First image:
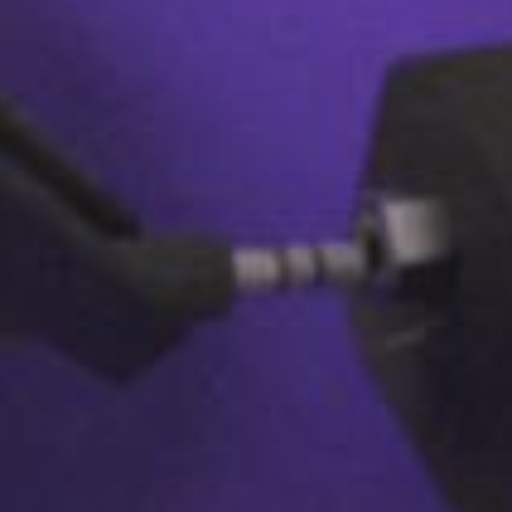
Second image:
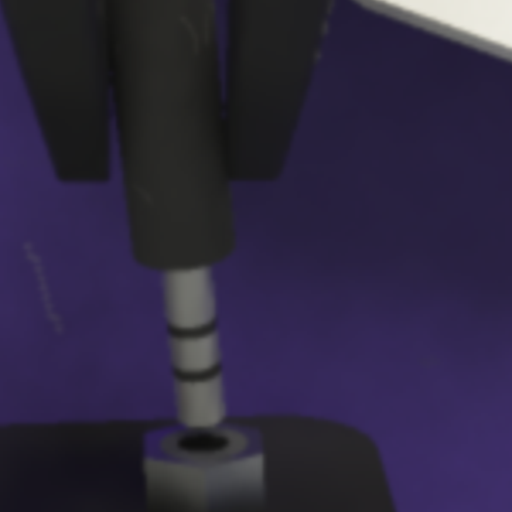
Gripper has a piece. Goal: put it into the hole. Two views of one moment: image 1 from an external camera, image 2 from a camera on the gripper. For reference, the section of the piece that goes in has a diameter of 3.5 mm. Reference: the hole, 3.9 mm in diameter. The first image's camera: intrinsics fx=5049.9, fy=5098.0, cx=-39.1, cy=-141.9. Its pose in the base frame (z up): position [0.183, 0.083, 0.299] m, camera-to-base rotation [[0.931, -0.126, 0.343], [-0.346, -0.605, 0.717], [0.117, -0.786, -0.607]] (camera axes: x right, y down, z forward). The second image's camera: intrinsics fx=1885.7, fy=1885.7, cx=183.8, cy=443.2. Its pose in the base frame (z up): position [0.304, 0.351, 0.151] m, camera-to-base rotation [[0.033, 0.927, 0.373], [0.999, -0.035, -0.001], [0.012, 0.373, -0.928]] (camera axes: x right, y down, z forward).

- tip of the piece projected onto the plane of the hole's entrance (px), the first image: (371, 260)
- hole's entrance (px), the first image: (373, 250)
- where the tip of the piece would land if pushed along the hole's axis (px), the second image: (202, 437)
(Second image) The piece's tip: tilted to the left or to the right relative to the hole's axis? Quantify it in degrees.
4 deg right
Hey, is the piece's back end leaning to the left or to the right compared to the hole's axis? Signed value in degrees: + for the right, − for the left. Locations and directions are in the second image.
-4
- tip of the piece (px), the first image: (357, 263)
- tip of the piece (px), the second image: (202, 420)
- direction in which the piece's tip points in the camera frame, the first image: [0.87, -0.04, 0.48]
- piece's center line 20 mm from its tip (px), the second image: (175, 168)
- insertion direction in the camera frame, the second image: [0.03, 0.93, 0.37]
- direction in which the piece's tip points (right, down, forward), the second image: [0.10, 0.85, 0.52]
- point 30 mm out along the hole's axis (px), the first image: (39, 306)
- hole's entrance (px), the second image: (203, 443)
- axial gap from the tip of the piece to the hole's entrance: 1.3 mm
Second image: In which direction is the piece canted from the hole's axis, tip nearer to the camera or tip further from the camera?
further
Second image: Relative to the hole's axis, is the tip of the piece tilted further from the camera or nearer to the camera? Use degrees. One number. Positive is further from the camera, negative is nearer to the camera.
9
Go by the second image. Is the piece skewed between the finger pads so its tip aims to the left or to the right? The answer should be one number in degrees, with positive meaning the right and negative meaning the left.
5
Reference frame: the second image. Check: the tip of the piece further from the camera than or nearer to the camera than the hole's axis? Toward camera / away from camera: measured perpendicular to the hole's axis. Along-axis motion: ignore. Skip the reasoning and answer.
further
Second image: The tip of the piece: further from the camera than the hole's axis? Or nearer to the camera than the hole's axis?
further
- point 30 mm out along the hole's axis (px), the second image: (190, 28)
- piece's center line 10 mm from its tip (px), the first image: (255, 272)
